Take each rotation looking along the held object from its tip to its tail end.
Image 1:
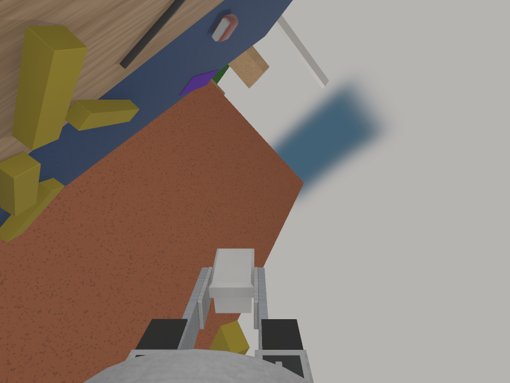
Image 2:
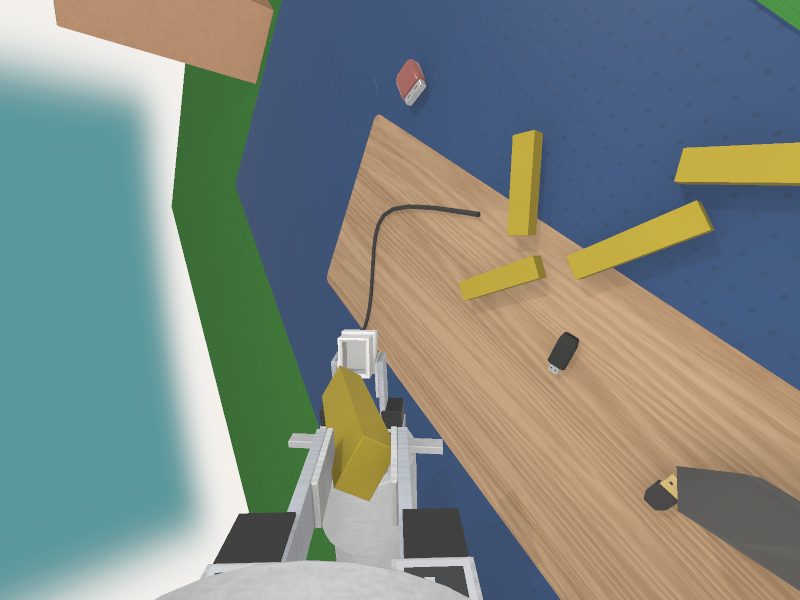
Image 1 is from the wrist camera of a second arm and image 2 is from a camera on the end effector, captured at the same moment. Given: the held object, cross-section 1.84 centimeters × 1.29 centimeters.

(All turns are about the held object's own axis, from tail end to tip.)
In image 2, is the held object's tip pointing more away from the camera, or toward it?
Away
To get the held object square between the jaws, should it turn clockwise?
Yes
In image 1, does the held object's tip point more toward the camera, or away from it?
Toward
